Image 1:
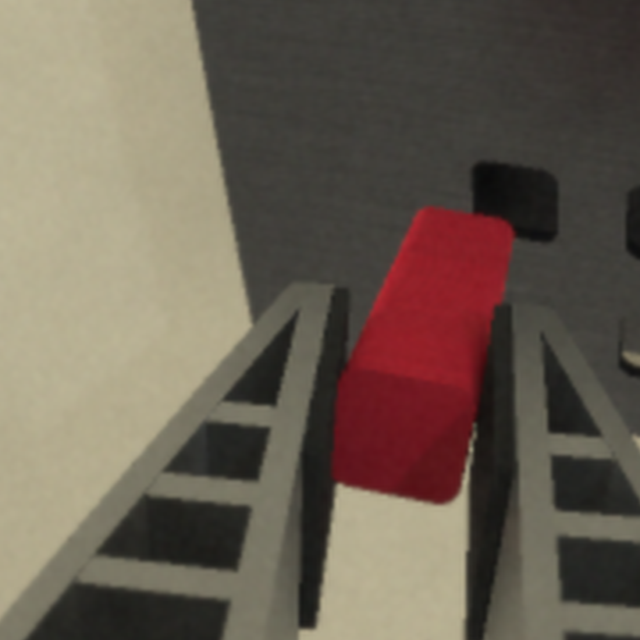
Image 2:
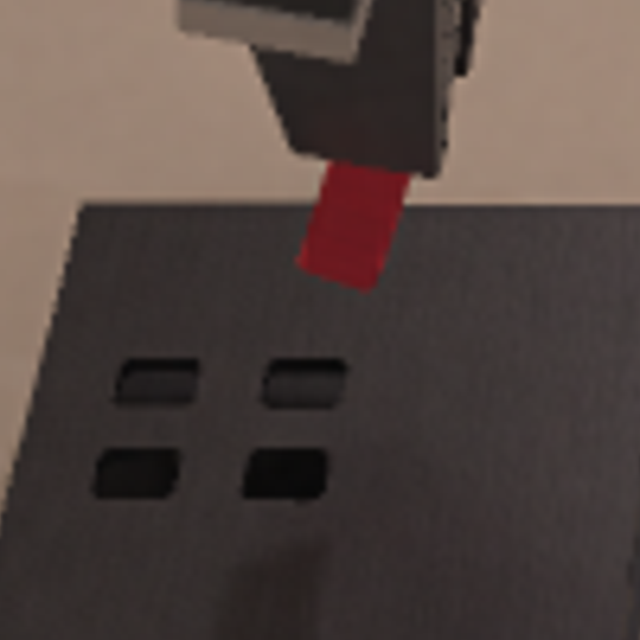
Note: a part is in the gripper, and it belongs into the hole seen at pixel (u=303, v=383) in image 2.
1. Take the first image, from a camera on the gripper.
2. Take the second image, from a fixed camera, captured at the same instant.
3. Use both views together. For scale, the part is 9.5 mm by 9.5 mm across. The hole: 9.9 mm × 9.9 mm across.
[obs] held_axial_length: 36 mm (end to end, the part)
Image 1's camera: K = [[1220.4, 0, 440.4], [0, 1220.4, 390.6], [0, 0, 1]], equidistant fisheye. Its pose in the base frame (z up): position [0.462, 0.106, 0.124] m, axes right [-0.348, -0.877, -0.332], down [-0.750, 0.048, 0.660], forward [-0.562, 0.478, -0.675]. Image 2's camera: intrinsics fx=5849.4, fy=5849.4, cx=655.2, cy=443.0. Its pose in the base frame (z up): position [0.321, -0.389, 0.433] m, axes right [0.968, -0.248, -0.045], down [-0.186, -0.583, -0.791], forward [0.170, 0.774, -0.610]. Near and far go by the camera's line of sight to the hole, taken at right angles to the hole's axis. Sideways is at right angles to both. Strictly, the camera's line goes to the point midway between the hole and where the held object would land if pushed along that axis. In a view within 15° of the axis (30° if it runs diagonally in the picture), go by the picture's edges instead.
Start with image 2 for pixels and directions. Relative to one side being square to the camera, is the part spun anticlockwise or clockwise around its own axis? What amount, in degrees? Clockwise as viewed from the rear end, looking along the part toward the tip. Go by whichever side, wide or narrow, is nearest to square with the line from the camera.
Can't tell exactly from this view: somewhere between 18.0° clockwise and 14.0° anticlockwise. I'd look again from closer, or from another side.
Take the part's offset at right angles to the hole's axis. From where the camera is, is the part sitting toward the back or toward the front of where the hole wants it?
front
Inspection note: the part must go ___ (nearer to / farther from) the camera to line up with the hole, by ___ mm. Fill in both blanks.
Farther from, 1.5 mm
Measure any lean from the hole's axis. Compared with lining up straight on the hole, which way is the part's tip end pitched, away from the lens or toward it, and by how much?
Away from the lens, 15.6°
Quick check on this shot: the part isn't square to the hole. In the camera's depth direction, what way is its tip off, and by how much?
Away from the camera, 15.6°
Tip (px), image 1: [458, 259]
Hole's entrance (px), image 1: [514, 202]
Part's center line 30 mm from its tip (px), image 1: [412, 400]
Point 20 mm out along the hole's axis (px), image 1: [456, 313]
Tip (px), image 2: [344, 252]
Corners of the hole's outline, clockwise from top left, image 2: [267, 358], [349, 358], [340, 408], [257, 408]
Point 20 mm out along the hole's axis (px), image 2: [289, 246]
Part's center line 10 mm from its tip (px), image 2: [361, 197]
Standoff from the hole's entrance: 19.5 mm
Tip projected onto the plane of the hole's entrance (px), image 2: [357, 385]
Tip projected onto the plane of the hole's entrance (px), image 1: [517, 154]
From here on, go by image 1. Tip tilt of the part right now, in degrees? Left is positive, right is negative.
+4.1°
